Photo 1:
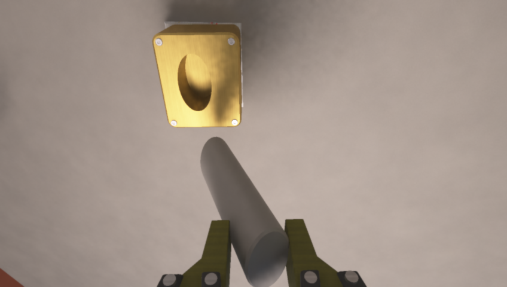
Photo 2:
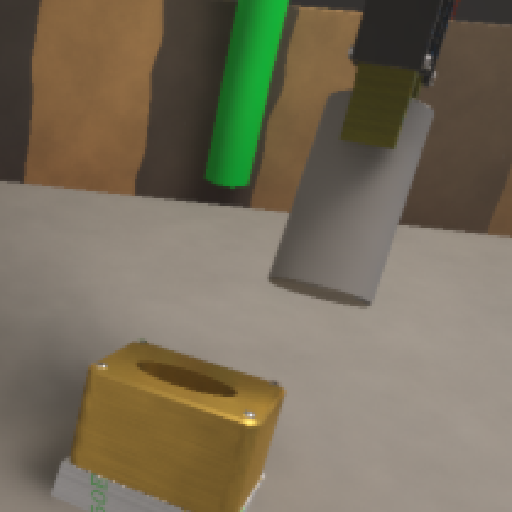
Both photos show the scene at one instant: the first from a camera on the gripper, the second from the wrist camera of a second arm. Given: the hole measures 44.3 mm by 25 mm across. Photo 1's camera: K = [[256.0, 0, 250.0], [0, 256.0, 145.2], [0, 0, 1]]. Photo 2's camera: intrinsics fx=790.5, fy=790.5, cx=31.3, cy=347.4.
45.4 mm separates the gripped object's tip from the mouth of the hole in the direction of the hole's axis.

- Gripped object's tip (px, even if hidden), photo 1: (215, 162)
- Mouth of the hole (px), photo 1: (194, 84)
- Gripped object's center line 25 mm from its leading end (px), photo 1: (227, 184)
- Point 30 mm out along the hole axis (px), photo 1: (187, 99)
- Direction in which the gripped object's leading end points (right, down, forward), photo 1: [-0.39, -0.48, 0.79]
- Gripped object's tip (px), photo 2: (317, 293)
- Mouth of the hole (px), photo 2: (185, 378)
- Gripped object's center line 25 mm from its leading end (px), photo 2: (337, 234)
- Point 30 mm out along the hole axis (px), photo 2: (202, 310)
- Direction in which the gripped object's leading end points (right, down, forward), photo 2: [-0.32, 0.95, -0.04]
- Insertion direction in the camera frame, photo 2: [-0.17, 0.94, 0.31]
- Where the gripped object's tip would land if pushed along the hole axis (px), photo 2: (287, 397)
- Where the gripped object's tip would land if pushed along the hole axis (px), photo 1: (221, 130)

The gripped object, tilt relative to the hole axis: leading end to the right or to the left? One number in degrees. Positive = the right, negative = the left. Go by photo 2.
-2.8

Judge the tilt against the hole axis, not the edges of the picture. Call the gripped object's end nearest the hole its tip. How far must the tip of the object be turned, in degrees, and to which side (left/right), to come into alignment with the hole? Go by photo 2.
2.8 degrees, right

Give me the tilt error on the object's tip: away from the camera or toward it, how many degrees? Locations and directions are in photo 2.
Toward the camera, 21.7°

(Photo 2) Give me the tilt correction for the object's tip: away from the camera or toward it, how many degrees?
Away from the camera, 21.7°
